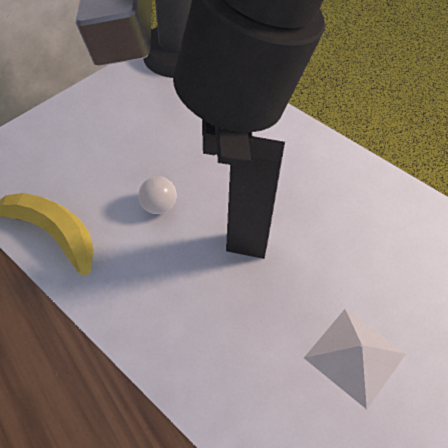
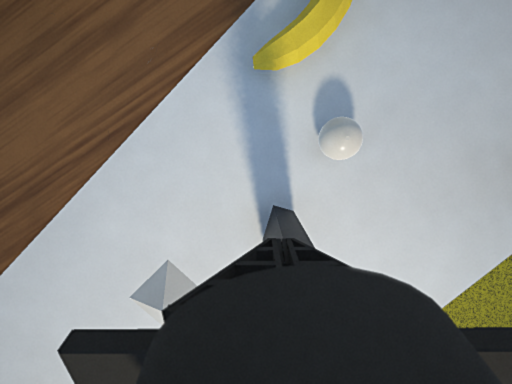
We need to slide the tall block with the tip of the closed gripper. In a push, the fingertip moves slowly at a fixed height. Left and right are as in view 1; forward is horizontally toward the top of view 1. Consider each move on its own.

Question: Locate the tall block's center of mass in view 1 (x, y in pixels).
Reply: (252, 203)

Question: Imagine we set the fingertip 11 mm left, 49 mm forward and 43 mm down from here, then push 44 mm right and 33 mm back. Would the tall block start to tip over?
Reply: Yes

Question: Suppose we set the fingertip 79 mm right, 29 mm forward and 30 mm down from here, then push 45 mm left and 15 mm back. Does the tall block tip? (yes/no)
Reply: yes
